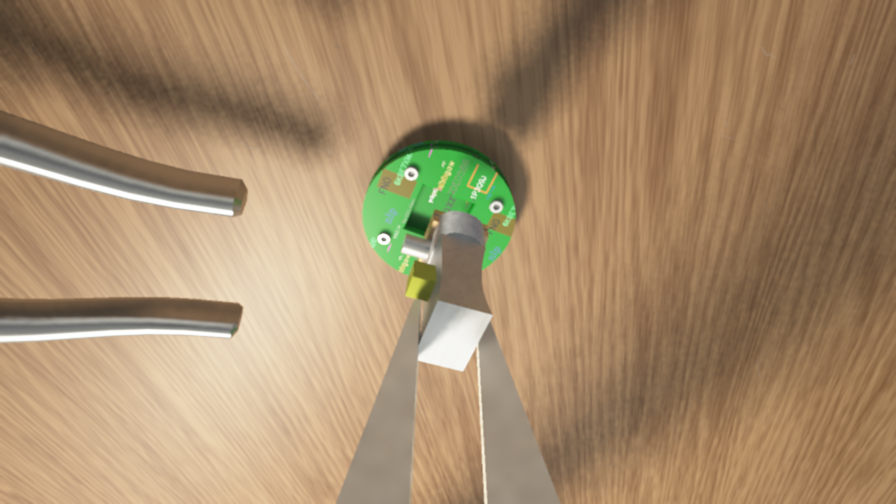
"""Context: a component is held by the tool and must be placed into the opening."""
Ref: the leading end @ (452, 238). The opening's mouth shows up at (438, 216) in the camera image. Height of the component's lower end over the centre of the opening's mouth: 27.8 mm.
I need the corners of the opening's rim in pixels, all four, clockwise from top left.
(423, 184), (474, 204), (452, 245), (404, 228)

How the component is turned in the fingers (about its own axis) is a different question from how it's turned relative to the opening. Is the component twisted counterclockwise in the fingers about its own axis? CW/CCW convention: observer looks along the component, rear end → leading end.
no

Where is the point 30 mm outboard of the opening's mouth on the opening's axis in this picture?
(437, 255)

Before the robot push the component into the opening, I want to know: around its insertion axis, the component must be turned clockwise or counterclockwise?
Clockwise

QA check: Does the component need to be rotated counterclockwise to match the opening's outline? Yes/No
No

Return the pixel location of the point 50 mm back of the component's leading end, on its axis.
(451, 328)

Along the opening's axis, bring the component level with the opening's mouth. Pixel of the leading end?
(451, 203)

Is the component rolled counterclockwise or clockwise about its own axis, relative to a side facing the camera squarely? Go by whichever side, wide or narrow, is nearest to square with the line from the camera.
clockwise

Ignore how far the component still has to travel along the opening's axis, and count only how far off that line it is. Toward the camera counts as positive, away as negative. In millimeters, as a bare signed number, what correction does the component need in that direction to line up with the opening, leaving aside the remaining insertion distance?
-6.8

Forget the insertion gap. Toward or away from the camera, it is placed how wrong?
Too much toward the camera

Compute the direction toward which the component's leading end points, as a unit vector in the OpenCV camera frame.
[0.01, -0.56, 0.83]
